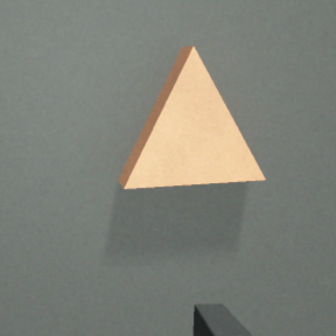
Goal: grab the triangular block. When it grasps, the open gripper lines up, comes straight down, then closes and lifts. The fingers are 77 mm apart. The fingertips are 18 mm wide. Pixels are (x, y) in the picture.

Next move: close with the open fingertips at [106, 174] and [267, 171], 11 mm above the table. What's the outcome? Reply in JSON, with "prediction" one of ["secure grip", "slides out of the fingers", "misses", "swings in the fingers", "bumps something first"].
{"prediction": "secure grip"}
